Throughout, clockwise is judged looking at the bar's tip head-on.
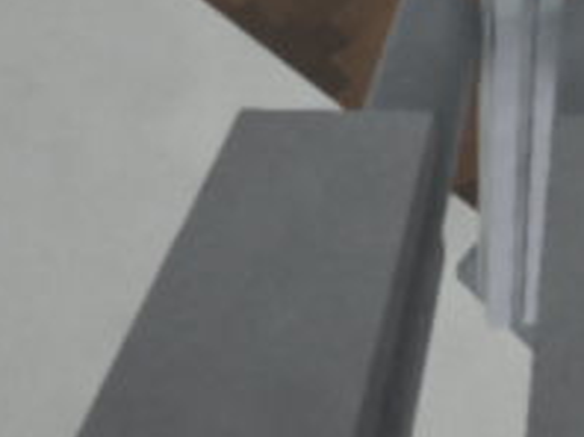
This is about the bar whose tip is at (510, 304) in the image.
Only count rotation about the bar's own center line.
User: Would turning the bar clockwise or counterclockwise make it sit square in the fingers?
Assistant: counterclockwise

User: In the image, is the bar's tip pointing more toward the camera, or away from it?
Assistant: away

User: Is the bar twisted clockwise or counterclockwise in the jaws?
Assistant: clockwise
